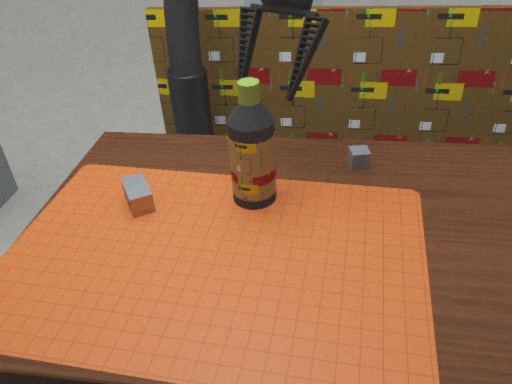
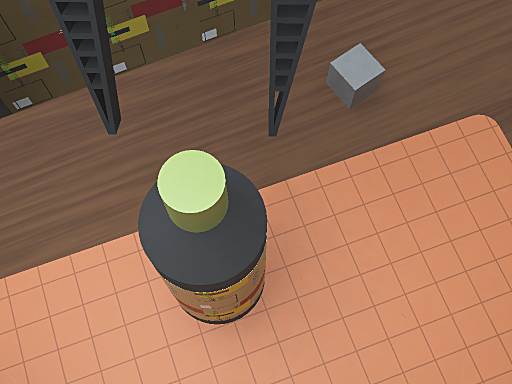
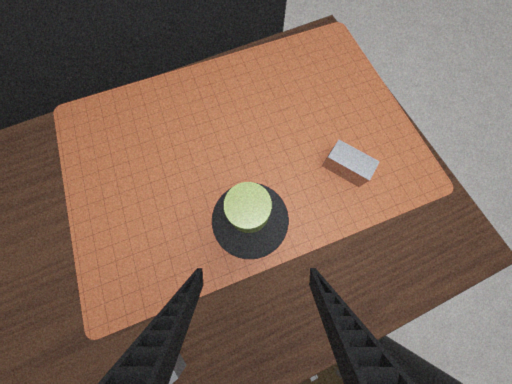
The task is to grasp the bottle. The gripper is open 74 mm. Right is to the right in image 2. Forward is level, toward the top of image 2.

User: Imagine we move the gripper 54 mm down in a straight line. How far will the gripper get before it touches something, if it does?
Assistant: All the way
